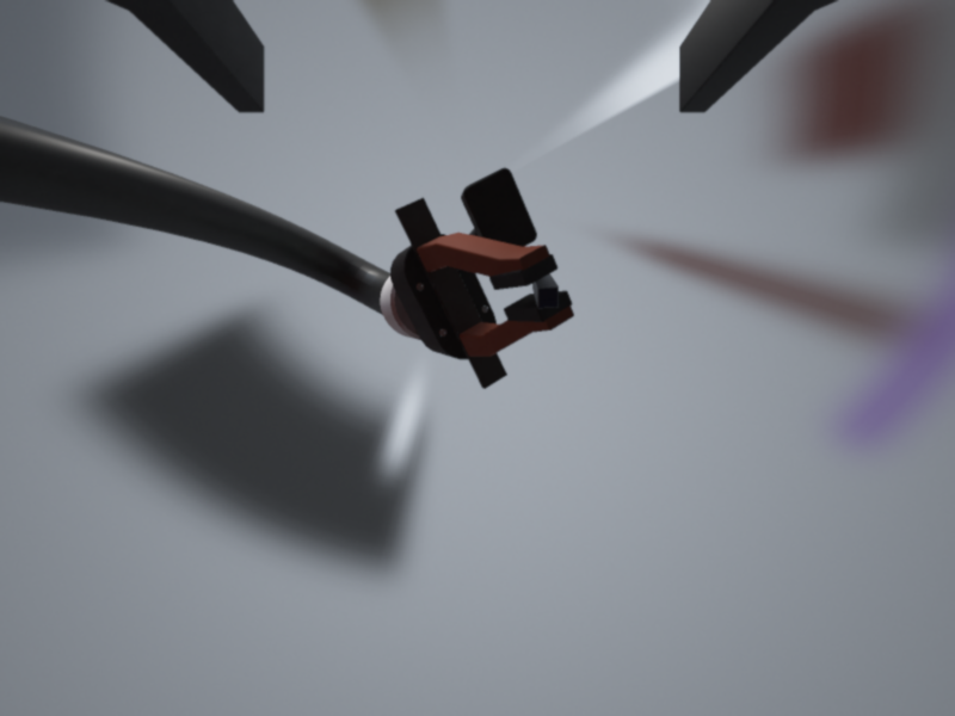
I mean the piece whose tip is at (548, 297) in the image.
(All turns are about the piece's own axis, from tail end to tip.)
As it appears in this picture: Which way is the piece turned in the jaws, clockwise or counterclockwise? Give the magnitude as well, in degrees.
Clockwise, 21°
